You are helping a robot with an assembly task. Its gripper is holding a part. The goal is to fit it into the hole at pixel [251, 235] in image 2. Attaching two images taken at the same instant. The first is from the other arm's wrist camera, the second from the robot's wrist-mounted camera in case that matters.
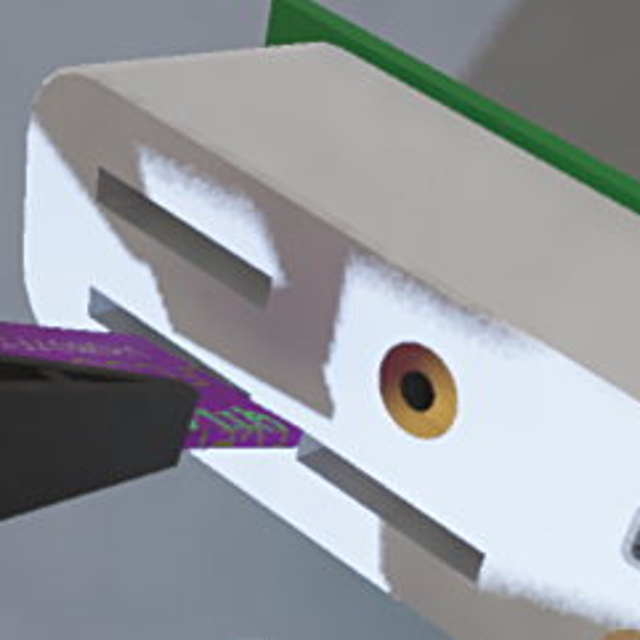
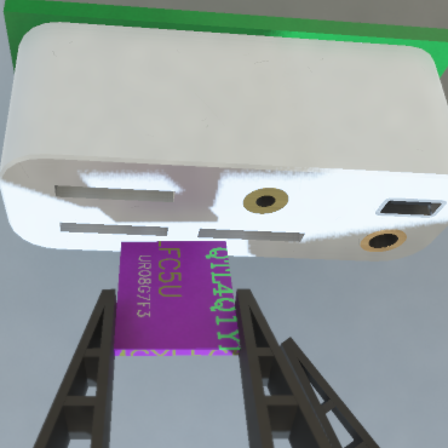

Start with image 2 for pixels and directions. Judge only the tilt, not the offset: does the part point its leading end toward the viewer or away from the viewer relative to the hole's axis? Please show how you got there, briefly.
If it were straight, the part would be seen about 59° from end-on
It's seen about 40° from end-on
Its rear end leans 59 - 40 = 19° toward the viewer, so its leading end points away from the viewer
Final answer: away

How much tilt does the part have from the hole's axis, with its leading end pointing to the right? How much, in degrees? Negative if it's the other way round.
-2

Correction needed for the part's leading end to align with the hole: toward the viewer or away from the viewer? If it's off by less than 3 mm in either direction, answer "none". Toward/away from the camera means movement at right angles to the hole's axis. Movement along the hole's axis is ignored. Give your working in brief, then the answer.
Image 2: leading end at (173, 244), hole at (251, 235)
Image 1: leading end at (216, 389), hole at (387, 505)
Let g be the gap along the axis, d the offset away from image 2's camera, and s the offset to the right in image 2
s ≈ -18.4 mm
In image 2 it looks 0.3 mm out along the axis: 0.86 g + 0.52 d + 0.04 s = 0.3
In image 1 it looks -19.1 mm across the axis (down is positive): 0.74 d + 0.68 s = -19.1
Solving: g = 6.6 mm, d = -8.9 mm
Final answer: away

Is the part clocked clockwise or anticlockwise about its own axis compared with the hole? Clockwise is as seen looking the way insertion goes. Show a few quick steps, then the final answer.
Across its leading end, its midline runs from (121, 244) to (225, 243)
Matched to the hole, that would run from (121, 240) to (225, 247)
So it's rolled about 5° anticlockwise
Final answer: anticlockwise
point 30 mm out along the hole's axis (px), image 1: (177, 617)
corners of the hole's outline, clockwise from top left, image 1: (301, 428), (486, 554), (475, 584), (294, 459)
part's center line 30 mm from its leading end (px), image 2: (176, 344)
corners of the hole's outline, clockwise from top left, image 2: (199, 228), (305, 233), (300, 241), (197, 237)
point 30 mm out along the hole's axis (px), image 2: (261, 350)
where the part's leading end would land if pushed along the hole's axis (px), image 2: (173, 220)
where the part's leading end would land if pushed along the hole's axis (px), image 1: (260, 373)
